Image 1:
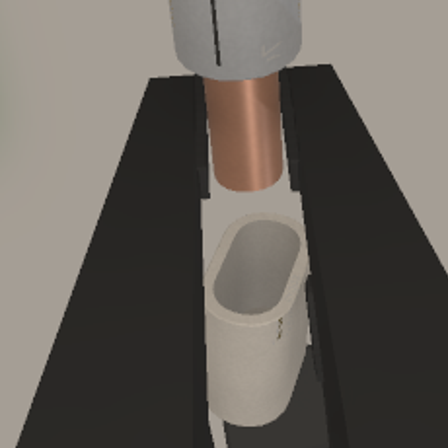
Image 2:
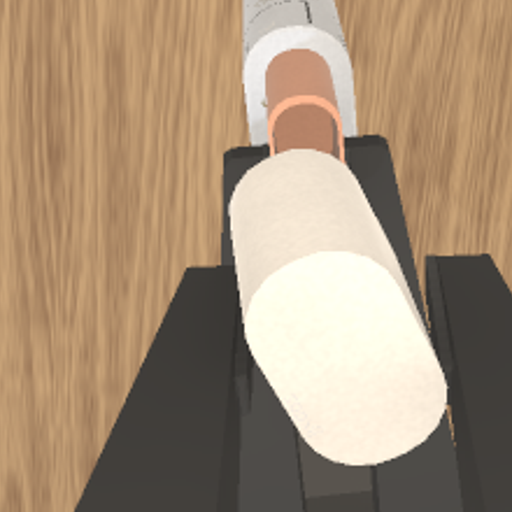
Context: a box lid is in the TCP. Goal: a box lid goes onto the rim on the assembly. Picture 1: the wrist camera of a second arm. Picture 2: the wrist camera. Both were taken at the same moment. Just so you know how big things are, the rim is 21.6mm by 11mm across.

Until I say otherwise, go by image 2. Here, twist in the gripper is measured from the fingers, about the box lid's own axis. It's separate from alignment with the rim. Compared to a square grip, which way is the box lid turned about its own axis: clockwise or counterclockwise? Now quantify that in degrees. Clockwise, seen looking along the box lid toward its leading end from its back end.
Counterclockwise, 22.9°
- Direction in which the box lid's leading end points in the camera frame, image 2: [-0.18, -0.47, 0.87]
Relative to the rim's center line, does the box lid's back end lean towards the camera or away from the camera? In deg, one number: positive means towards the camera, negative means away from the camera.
-0.4
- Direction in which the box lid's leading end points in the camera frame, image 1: [0.02, -0.78, -0.62]
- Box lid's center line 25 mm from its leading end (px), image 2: [343, 342]
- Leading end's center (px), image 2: [316, 246]
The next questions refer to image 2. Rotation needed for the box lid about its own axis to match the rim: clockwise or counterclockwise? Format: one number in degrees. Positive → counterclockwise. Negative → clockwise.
-20.8
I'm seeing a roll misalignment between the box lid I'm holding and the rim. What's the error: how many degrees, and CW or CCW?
20.8° CCW
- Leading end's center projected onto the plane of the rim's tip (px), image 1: [248, 144]
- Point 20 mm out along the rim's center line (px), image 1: [253, 230]
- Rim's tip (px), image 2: [308, 164]
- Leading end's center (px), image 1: [257, 265]
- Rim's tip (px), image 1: [246, 145]
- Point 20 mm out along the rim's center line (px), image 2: [315, 218]
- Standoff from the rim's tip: 2.92 cm
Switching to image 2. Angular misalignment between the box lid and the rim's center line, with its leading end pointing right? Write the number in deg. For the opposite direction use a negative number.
-3.7
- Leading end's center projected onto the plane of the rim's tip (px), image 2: [306, 163]
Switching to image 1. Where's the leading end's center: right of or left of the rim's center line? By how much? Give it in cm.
Right, 0.03 cm
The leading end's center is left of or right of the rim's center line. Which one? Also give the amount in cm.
Right, 0.03 cm
